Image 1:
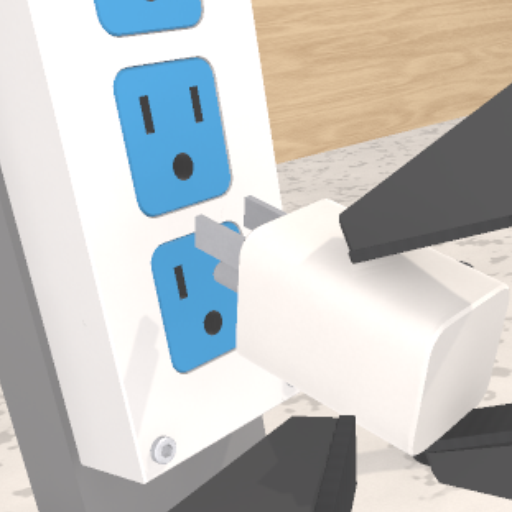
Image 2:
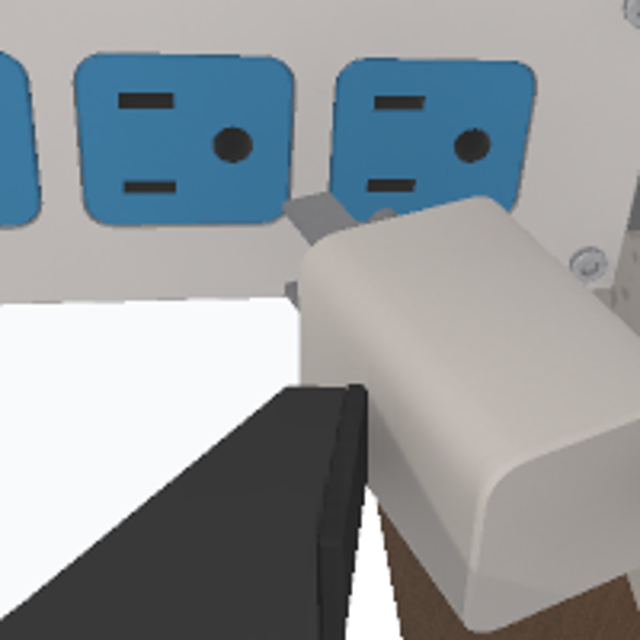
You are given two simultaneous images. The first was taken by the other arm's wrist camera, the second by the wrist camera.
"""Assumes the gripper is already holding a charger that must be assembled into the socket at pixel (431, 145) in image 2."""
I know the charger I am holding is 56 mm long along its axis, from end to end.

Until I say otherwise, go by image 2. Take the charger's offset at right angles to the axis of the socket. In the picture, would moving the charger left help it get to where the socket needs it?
No
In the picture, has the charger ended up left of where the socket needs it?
Yes
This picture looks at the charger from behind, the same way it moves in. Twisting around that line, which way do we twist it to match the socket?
Clockwise.
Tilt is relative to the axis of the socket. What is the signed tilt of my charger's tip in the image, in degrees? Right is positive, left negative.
-17°
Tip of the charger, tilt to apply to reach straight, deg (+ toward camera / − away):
-7°
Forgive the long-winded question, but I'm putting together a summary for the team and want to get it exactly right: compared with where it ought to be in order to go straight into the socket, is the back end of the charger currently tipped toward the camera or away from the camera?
Away
